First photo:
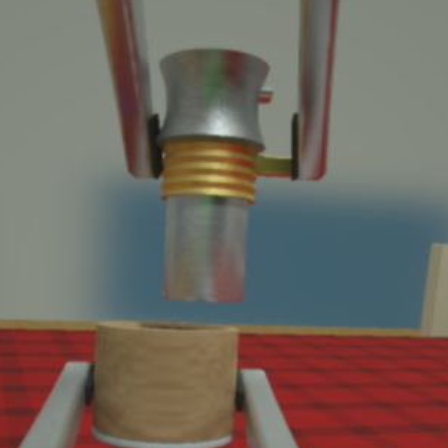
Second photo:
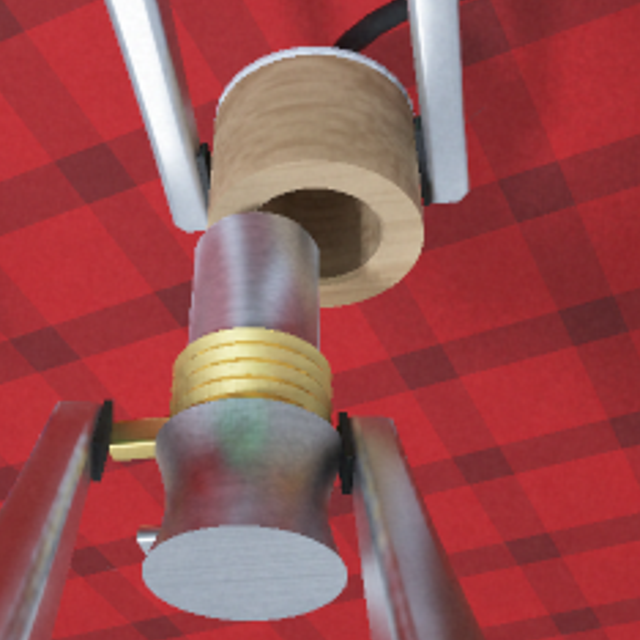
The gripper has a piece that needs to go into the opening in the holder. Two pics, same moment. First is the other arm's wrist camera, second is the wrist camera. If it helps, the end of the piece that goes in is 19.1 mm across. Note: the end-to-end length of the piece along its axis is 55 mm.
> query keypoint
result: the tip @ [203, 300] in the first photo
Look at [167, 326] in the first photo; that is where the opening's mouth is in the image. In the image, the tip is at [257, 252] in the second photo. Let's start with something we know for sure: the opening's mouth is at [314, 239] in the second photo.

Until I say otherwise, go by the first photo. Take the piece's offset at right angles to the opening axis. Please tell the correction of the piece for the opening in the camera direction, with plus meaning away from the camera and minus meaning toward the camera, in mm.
+5.7 mm

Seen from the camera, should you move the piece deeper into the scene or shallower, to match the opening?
Deeper
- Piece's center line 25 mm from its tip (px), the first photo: [208, 195]
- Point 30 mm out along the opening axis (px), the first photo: [173, 204]
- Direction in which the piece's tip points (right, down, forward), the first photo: [-0.05, 1.00, 0.04]
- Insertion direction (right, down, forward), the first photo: [-0.05, 1.00, 0.04]
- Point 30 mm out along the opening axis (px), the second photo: [315, 392]
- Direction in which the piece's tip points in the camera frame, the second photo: [0.01, -0.77, 0.63]
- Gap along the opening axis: 6.8 mm
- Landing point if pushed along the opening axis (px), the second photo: [258, 220]
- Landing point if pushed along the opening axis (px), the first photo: [201, 329]
